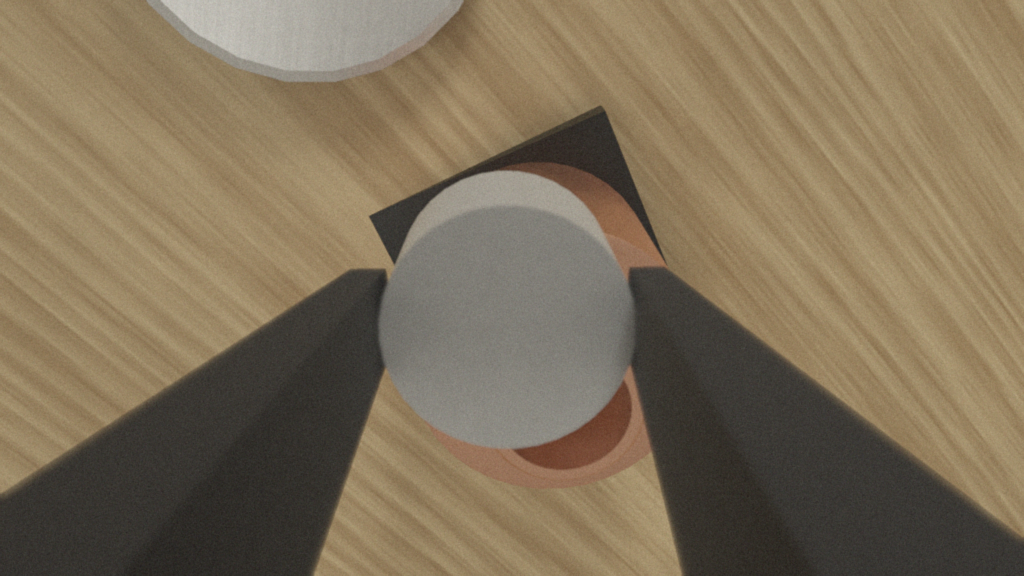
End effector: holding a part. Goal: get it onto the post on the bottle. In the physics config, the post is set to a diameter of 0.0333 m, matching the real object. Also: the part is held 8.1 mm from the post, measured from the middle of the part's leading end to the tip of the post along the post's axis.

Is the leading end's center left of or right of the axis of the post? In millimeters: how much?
Left, 6.6 mm

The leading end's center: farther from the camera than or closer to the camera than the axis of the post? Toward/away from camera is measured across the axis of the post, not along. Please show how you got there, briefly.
Leading end at (506, 275), post at (565, 411)
Gap along the axis ≈ 8.1 mm
Pushed straight on, it lands at (504, 260)
Its miss has a component of 159.4 px closer to the camera
Scale that way ≈ 4.65 px/mm
Offset = 159.4 / 4.65 = 34.3 mm
Answer: Closer

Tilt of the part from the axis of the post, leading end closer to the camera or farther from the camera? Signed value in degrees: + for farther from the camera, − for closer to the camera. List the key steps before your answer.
Leading end at (506, 275)
30 mm back along its center line: (507, 329)
If it were straight, that would be at (514, 345)
The difference has a component of 16.1 px closer to the camera
At about 6.1 px/mm, that's 16.1 / 6.1 = 2.6 mm
Its tail end leans asin(2.6 / 30) = 5° that way, so its leading end points farther from the camera
Answer: 5

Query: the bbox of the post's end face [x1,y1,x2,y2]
[486, 340, 643, 479]

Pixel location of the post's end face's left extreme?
(487, 425)

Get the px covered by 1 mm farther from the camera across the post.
4.3

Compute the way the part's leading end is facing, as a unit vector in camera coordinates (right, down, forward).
[-0.01, -0.28, 0.96]

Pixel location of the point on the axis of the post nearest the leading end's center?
(569, 432)
